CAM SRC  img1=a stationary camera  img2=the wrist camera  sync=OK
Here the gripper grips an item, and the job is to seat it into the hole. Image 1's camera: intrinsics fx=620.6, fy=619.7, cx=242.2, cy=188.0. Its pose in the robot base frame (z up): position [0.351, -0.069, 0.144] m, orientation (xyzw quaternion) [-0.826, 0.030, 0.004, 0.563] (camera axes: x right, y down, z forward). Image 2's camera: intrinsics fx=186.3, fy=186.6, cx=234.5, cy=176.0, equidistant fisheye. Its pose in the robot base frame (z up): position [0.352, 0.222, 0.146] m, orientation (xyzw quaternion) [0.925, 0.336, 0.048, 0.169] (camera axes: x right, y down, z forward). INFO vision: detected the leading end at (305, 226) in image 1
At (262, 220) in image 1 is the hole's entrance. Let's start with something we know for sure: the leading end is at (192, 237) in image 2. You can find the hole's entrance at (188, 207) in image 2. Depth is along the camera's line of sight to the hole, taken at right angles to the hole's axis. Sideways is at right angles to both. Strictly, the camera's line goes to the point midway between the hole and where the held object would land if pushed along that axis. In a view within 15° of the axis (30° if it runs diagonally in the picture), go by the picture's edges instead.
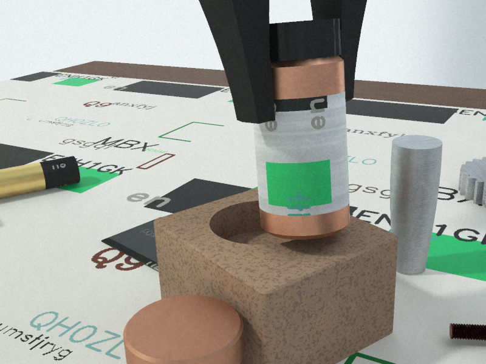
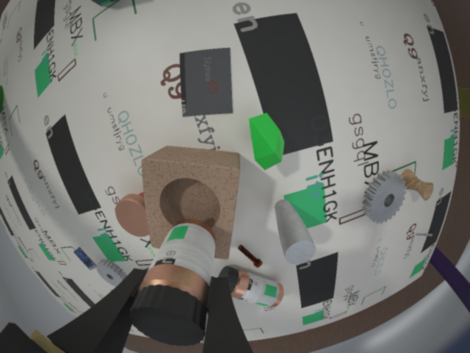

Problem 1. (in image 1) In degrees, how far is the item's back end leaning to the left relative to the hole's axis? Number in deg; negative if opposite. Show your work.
Leading end at (305, 226)
50 mm back along its center line: (297, 91)
If it were straight, that would be at (304, 93)
The difference has a component of 6.5 px to the left
At about 2.91 px/mm, that's 6.5 / 2.91 = 2.2 mm
Its back end leans asin(2.2 / 50) = 3° that way, so its leading end points to the right
=> 3
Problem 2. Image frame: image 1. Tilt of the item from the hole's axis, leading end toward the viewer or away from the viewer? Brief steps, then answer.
Leading end at (305, 226)
50 mm back along its center line: (297, 91)
If it were straight, that would be at (304, 93)
The difference has a component of 4.2 px away from the viewer
At about 0.65 px/mm, that's 4.2 / 0.65 = 6.5 mm
Its back end leans asin(6.5 / 50) = 7° that way, so its leading end points toward the viewer
=> Toward
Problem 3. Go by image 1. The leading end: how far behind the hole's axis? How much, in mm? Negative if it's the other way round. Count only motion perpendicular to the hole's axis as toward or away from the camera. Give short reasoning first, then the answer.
Image 1: leading end at (305, 226), hole at (262, 220)
Image 2: leading end at (192, 237), hole at (188, 207)
Let g be the gap along the axis, d the offset away from image 1's camera, and s the offset to the right in image 1
s ≈ 16.3 mm
In image 1 it looks -2.7 mm out along the axis: 0.91 g + 0.41 d - 0.02 s = -2.7
In image 2 it looks 18.0 mm out along the axis: 0.55 g - 0.8 d + 0.24 s = 18.0
Solving: g = 4.1 mm, d = -14.8 mm
=> -14.8
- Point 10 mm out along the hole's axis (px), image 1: (261, 197)
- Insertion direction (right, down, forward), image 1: [0.04, 0.93, 0.37]
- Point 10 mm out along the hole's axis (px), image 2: (185, 215)
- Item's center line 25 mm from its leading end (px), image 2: (185, 259)
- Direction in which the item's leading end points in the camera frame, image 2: [-0.04, -0.23, 0.97]
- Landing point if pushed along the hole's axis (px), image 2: (193, 234)
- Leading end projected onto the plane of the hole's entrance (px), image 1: (305, 236)
